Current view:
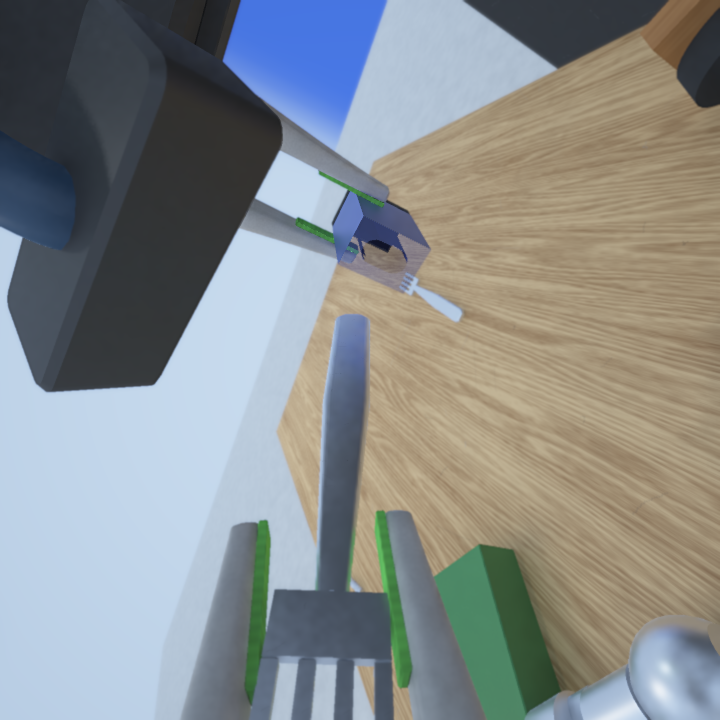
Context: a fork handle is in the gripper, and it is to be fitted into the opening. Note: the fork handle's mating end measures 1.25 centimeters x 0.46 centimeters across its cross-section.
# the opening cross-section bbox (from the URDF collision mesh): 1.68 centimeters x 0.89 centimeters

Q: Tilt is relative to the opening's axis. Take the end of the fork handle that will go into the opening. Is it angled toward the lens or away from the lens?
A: Away from the lens
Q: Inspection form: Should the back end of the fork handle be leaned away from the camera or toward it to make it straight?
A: The back end should be leaned 7° away from the camera.
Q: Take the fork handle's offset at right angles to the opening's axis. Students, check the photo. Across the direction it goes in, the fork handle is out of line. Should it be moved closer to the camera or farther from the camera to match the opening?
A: Closer
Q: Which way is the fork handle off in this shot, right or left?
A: It's off to the left.
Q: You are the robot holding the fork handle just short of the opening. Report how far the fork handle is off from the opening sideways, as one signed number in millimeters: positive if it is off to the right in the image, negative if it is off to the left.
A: -16 mm
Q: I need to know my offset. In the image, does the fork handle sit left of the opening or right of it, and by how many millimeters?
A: Left of it, 16 mm
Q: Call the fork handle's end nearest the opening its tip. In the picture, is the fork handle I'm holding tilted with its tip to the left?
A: No
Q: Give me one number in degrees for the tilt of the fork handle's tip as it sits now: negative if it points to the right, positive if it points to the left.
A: -5°
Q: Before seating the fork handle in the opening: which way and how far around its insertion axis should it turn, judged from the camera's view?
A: clockwise 26°
